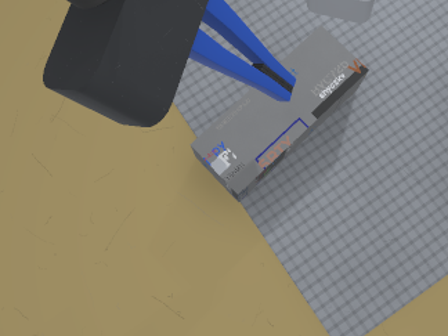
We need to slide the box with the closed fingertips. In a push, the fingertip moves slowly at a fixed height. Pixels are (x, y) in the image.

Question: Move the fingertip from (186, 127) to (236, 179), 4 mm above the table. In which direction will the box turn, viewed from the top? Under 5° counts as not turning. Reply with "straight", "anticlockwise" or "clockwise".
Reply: anticlockwise
